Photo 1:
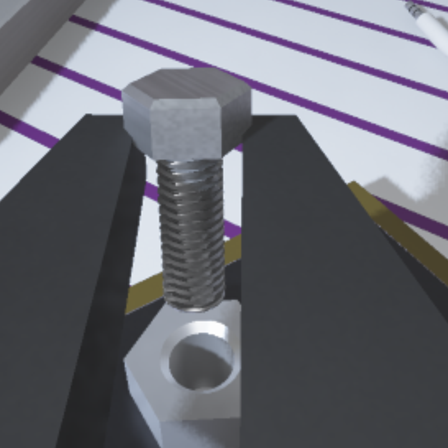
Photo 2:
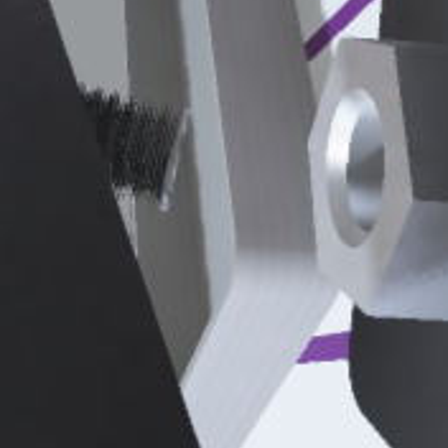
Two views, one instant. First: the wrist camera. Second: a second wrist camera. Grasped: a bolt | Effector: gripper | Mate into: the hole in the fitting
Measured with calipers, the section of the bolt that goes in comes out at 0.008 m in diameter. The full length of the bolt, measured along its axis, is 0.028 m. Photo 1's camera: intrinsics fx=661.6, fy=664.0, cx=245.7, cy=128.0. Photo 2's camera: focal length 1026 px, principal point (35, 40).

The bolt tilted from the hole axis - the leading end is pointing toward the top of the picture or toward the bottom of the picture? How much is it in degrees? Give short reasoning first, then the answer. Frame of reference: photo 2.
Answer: Leading end at (178, 159)
10 mm back along its center line: (45, 127)
If it were straight, that would be at (40, 150)
The difference has a component of 23.9 px toward the top of the picture
At about 13.84 px/mm, that's 23.9 / 13.84 = 1.7 mm
Its back end leans asin(1.7 / 10) = 10° that way, so its leading end points toward the bottom of the picture
So: 10° down
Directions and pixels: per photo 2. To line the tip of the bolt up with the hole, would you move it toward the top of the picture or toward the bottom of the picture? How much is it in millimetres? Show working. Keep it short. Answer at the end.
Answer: Leading end at (178, 159), hole at (353, 167)
Gap along the axis ≈ 12.7 mm
Pushed straight in, it lands at (351, 170)
Its miss has a component of 3.7 px toward the bottom of the picture
Scale that way ≈ 13.87 px/mm
Offset = 3.7 / 13.87 = 0.3 mm
So: 0.3 mm up
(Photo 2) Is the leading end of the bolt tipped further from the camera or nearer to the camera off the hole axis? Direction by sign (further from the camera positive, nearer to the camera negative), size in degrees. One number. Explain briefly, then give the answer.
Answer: If it were straight, the bolt would be seen about 79° from end-on
It's seen about 90° from end-on
Its back end leans 90 - 79 = 11° further from the camera, so its leading end points nearer to the camera
So: -11
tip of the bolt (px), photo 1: (194, 295)
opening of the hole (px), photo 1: (201, 355)
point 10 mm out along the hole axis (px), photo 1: (198, 309)
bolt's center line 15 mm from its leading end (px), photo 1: (190, 188)
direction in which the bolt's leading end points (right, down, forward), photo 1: [0.00, 0.93, 0.37]
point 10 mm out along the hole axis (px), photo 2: (216, 158)
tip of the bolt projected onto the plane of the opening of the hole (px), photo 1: (198, 355)
